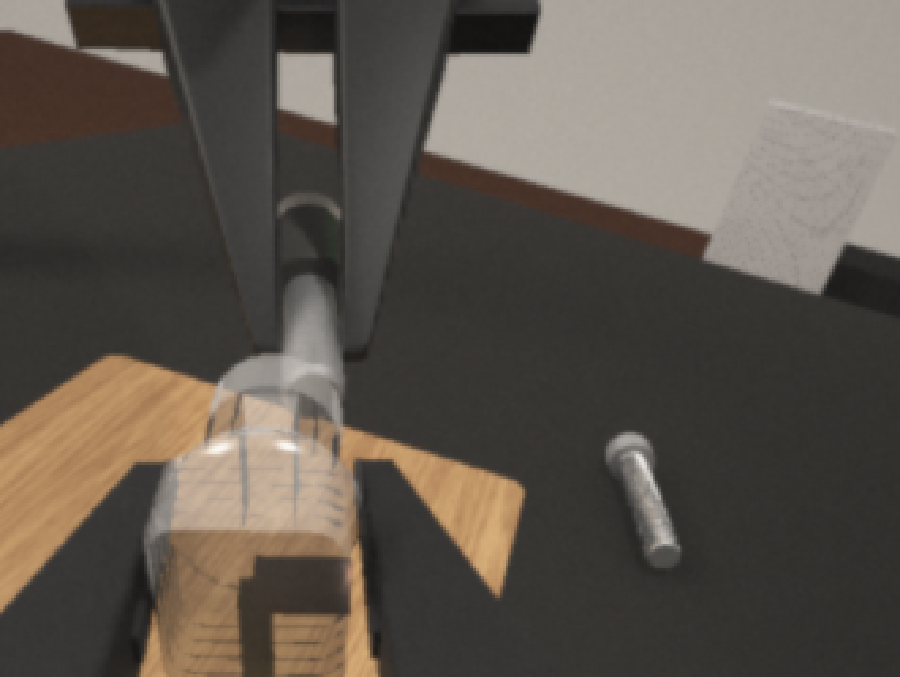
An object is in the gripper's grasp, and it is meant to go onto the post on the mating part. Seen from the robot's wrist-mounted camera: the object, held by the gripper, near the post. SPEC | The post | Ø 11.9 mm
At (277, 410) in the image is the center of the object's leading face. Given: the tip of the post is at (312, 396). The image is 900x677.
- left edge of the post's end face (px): (287, 395)
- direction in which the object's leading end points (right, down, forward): [0.00, -0.58, 0.81]
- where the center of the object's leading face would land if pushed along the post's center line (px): (279, 341)
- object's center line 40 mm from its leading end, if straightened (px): (270, 594)
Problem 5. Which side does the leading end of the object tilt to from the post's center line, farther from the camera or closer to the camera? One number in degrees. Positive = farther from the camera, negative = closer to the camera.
1
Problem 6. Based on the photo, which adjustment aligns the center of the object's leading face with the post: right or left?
right
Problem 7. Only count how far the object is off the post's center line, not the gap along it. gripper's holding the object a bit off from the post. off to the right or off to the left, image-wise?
to the left
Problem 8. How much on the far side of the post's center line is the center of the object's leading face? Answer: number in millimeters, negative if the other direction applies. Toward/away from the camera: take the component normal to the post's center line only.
-11
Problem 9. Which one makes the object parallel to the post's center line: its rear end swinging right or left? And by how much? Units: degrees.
right, 3 deg
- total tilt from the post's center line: 3 deg
